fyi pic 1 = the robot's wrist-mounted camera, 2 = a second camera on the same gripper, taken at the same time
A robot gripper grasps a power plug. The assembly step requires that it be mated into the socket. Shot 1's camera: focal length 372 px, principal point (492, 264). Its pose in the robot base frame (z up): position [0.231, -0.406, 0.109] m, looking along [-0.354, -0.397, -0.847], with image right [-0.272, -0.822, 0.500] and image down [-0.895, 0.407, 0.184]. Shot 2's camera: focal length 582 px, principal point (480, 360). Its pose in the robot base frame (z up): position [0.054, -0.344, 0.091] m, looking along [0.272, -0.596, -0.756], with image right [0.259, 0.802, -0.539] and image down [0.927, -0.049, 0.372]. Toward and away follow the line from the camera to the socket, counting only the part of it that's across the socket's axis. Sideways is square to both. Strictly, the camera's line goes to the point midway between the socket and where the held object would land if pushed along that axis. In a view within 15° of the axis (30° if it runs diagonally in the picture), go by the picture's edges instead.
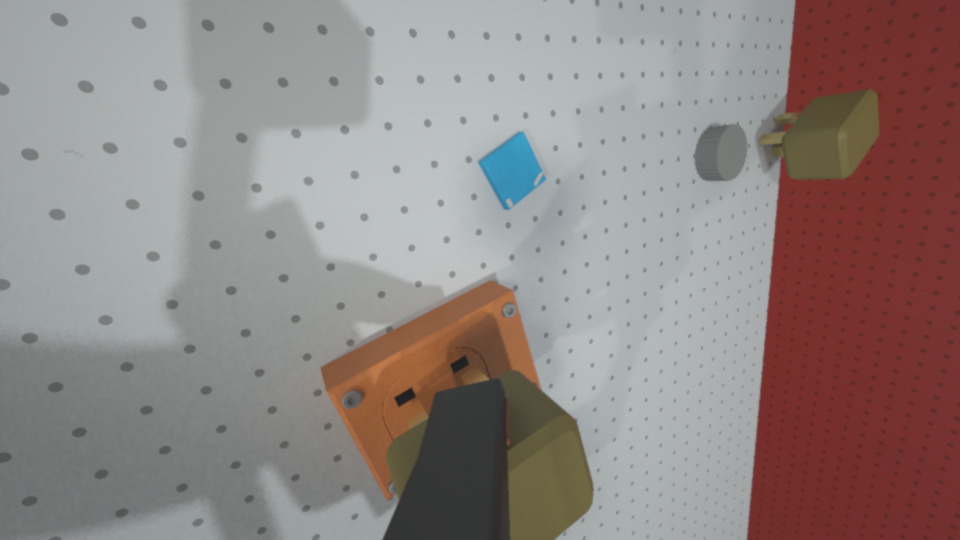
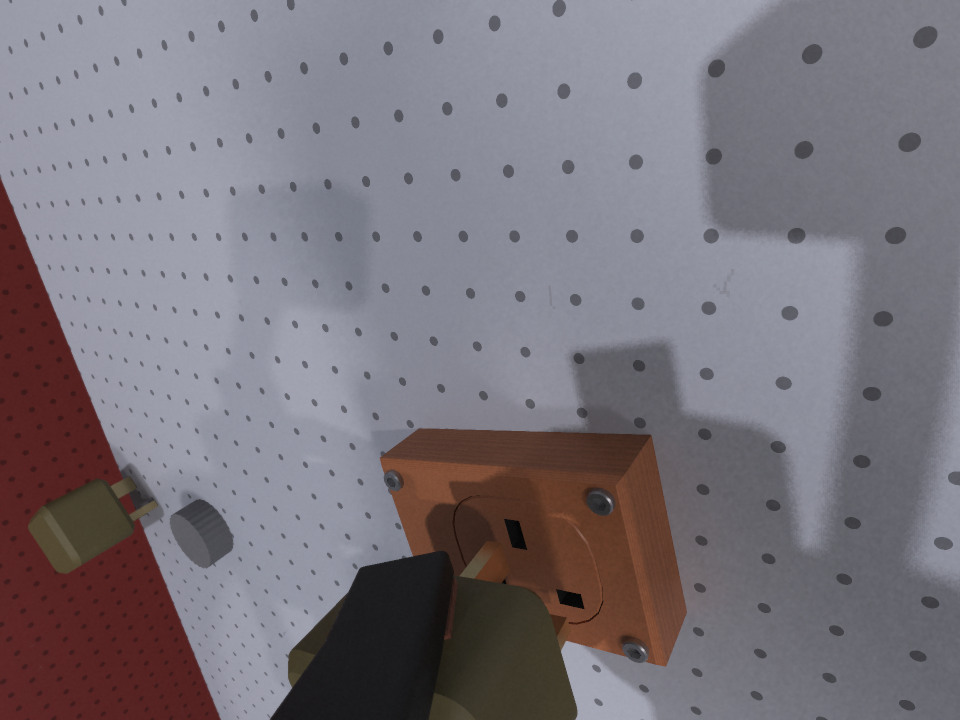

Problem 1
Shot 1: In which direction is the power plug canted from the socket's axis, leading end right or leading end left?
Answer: Right
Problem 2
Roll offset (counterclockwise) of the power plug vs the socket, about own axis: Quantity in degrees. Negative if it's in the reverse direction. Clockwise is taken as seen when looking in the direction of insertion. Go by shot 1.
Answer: 0
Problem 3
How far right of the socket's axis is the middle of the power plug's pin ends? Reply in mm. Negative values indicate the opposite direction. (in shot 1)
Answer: 0
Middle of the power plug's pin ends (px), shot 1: (450, 412)
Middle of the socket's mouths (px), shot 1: (441, 400)
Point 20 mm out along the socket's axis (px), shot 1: (465, 431)
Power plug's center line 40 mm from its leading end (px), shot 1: (506, 496)
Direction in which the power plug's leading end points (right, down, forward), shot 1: [-0.46, -0.20, 0.87]
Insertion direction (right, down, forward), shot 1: [-0.50, -0.18, 0.85]
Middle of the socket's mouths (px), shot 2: (522, 559)
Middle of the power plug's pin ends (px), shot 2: (507, 580)
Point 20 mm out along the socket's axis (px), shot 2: (479, 615)
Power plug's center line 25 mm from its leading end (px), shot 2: (451, 661)
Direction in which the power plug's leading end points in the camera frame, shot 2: [0.50, -0.38, 0.78]
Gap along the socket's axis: 8 mm
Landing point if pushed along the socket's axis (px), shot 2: (523, 559)
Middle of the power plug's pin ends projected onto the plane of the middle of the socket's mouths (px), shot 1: (441, 400)
